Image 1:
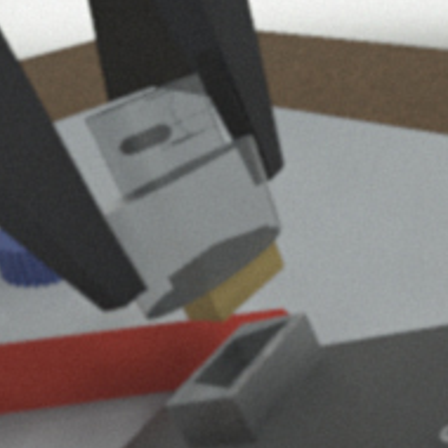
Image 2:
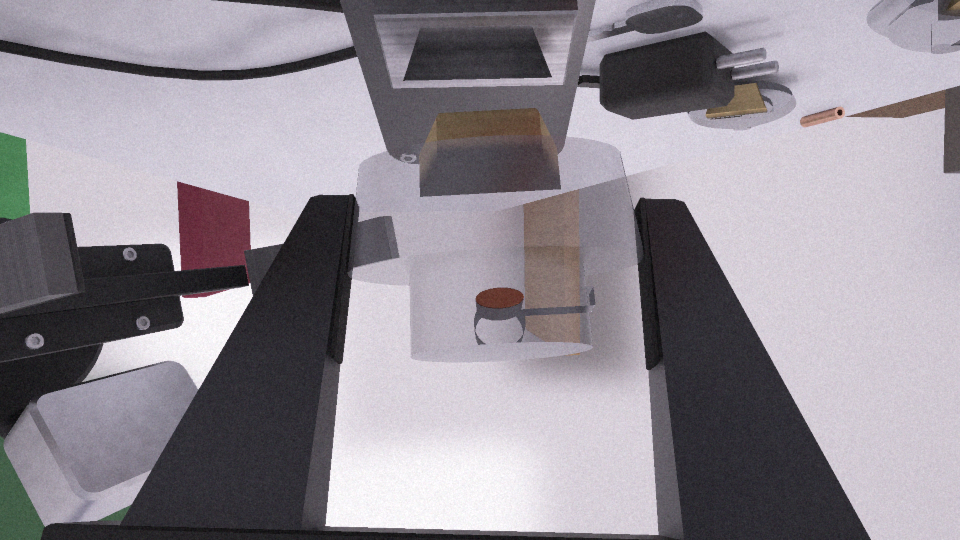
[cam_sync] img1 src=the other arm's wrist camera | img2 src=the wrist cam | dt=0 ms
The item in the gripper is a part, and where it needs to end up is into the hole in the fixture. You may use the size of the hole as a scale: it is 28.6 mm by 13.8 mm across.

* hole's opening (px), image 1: (237, 355)
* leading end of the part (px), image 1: (233, 298)
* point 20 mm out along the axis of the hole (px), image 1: (194, 273)
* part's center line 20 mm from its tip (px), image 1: (192, 205)
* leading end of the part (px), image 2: (487, 128)
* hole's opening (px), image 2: (476, 54)
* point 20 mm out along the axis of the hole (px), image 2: (477, 150)
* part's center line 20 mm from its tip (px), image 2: (493, 231)
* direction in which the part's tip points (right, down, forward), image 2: [-0.05, -0.95, 0.32]
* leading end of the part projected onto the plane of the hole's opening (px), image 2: (486, 72)
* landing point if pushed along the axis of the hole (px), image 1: (258, 348)
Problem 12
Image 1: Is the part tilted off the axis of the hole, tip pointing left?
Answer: yes
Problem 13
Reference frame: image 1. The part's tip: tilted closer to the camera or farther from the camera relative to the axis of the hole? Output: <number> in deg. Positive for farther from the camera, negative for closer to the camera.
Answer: -1
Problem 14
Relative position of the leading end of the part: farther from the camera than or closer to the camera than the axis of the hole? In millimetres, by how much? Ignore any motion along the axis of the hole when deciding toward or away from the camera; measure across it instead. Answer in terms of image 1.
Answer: 2.1 mm closer
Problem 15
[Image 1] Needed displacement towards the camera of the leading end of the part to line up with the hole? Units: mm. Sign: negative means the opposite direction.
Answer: -2.1
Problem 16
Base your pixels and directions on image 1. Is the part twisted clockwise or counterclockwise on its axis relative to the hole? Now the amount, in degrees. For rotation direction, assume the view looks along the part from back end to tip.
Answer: 0°
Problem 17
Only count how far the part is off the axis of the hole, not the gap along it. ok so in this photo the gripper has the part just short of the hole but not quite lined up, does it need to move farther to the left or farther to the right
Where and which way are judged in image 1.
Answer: farther to the left
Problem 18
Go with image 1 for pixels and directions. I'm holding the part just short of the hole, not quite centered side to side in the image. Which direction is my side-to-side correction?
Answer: Leftward.
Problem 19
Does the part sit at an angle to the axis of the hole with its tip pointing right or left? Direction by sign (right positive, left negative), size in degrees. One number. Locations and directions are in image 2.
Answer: -2
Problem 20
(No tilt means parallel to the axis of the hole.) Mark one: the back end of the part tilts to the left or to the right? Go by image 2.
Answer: right
